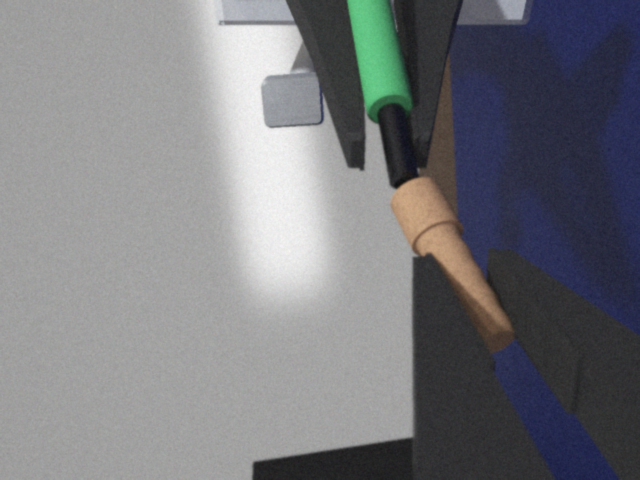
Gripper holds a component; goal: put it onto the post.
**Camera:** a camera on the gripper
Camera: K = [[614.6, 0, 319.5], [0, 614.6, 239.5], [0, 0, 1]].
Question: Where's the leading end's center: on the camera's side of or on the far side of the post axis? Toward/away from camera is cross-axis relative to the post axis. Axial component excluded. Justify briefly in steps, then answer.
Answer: Leading end at (414, 195), post at (405, 184)
Gap along the axis ≈ 7.3 mm
Pushed straight on, it lands at (409, 172)
Its miss has a component of 10.5 px towards the camera
Scale that way ≈ 2.29 px/mm
Offset = 10.5 / 2.29 = 4.6 mm
Answer: Camera's side

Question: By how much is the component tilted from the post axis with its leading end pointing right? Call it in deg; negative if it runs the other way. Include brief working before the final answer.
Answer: Leading end at (414, 195)
30 mm back along its center line: (466, 292)
If it were straight, that would be at (436, 304)
The difference has a component of 31.4 px right
At about 4.6 px/mm, that's 31.4 / 4.6 = 6.8 mm
Its rear end leans asin(6.8 / 30) = 13° that way, so its leading end points left
Answer: -13

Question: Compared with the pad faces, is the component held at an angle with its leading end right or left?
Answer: Left

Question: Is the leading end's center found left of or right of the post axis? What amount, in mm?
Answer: Right, 1.7 mm

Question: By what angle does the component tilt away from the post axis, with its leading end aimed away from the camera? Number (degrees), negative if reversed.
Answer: 3

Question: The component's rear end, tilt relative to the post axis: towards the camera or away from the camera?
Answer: Towards

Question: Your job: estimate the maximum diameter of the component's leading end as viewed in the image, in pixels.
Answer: 53 px

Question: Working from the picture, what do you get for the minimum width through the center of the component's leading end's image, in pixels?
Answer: 31 px

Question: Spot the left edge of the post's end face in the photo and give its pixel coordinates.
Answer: (393, 186)

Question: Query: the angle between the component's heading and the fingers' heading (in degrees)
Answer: 32 degrees

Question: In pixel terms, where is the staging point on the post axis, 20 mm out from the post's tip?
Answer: (418, 249)

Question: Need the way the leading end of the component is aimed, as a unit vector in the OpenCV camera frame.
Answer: [-0.29, -0.76, 0.59]
